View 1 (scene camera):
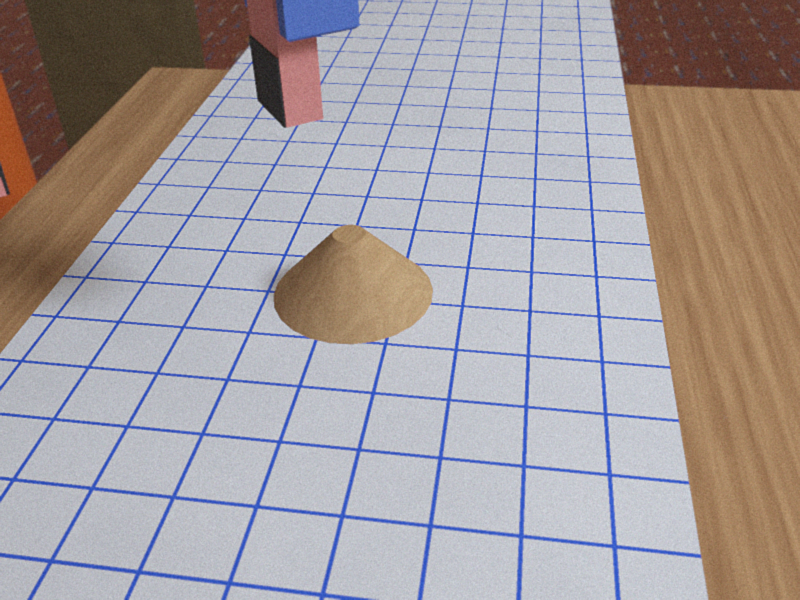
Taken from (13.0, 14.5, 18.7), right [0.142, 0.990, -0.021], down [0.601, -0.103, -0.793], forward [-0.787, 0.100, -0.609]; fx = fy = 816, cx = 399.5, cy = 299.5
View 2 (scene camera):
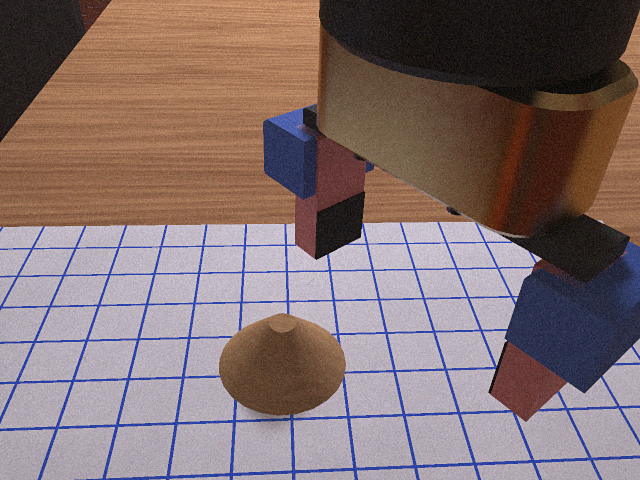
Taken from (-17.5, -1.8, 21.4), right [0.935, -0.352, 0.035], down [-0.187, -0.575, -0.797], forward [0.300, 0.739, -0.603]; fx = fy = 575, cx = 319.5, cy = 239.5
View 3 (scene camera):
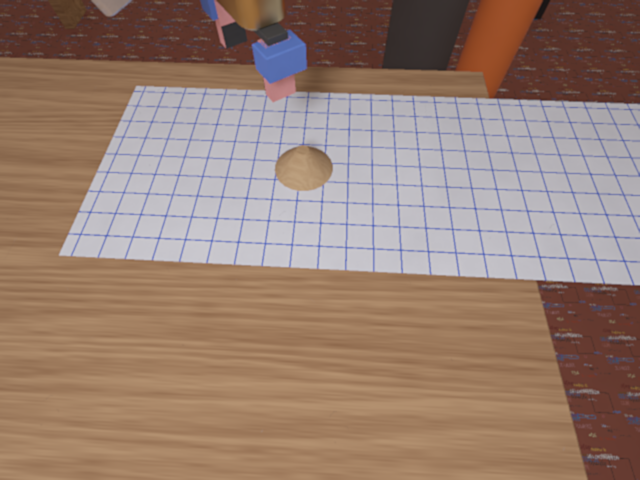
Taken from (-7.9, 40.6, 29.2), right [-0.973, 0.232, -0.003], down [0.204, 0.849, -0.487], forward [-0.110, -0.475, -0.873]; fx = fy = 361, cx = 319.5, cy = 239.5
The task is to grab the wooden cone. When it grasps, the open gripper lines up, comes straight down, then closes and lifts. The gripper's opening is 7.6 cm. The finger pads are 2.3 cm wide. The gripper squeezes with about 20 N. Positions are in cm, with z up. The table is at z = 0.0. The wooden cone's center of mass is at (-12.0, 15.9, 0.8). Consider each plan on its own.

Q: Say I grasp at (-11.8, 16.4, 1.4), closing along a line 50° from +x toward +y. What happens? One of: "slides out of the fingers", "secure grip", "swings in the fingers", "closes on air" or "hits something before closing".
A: slides out of the fingers

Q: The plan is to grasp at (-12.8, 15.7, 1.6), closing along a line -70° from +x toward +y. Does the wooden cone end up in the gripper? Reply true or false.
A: false
